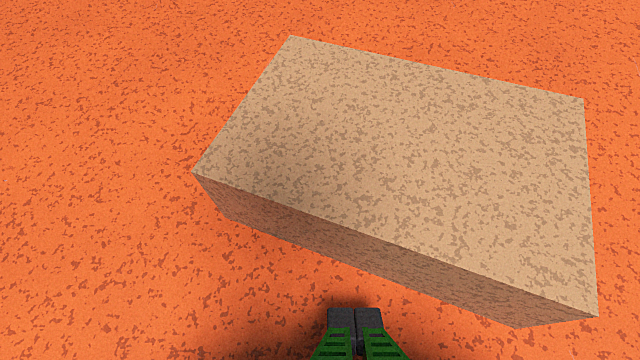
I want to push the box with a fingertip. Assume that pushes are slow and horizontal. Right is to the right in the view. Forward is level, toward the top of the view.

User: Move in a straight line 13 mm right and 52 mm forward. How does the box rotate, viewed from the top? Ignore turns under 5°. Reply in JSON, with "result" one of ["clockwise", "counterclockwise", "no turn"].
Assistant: {"result": "no turn"}
